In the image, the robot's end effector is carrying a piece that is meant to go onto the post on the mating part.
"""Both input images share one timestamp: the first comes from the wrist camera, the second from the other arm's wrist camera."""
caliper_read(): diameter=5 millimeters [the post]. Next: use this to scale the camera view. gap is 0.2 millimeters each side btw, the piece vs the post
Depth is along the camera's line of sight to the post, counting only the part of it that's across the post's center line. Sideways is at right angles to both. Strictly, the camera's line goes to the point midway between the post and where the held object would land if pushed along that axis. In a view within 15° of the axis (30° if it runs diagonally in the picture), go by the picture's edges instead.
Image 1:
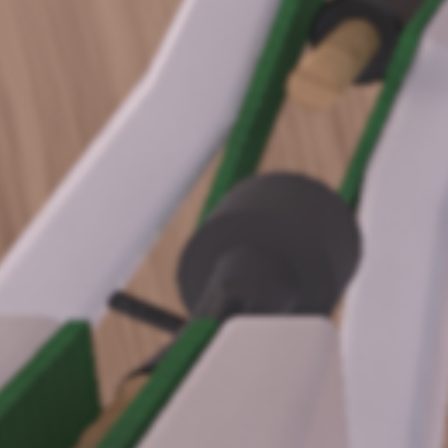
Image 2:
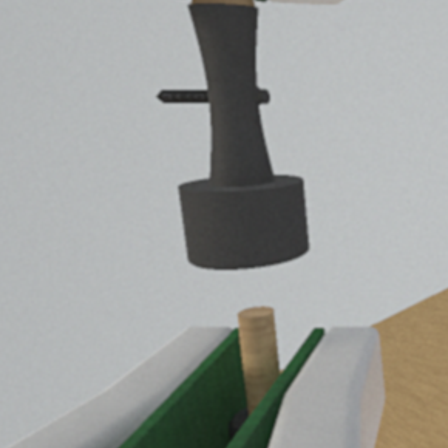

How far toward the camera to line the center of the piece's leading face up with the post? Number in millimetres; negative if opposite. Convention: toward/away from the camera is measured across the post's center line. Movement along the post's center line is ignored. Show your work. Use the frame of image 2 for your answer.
Image 2: leading end at [251, 255], post at [255, 311]
Image 1: leading end at [289, 239], post at [313, 89]
Let g be the gap along the axis, d the offset away from image 2's camera, and s the offset to the right in image 2
s ≈ 0.2 mm
In image 2 it looks 7.4 mm out along the axis: 0.95 g + 0.32 d = 7.4
In image 1 it looks 12.2 mm out along the axis: 0.42 g - 0.66 d - 0.62 s = 12.2
Solving: g = 11.6 mm, d = -11.3 mm
So: -11.3
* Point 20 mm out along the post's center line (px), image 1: [247, 161]
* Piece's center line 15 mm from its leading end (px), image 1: [235, 313]
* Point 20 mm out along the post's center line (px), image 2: [241, 178]
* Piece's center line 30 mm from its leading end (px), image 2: [224, 10]
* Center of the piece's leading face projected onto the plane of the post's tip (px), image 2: [260, 338]
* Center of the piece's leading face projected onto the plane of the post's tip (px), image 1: [323, 192]
